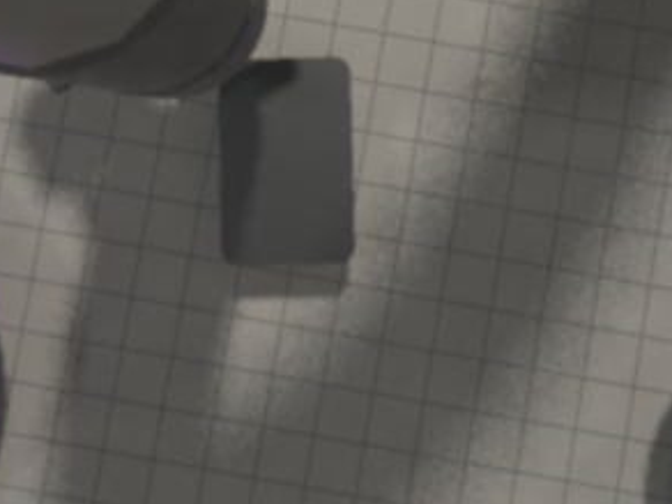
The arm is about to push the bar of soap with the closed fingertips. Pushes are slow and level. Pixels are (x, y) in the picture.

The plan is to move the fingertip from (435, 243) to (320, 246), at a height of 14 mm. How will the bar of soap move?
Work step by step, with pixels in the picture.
In the picture, it goes mostly left.
The center of mass is at (288, 159).
The push's line passes below the center of mass.
Pushing left, below the center of mass, turns it clockwise.
Answer: It slides, and turns clockwise by about 20° (seen from above).
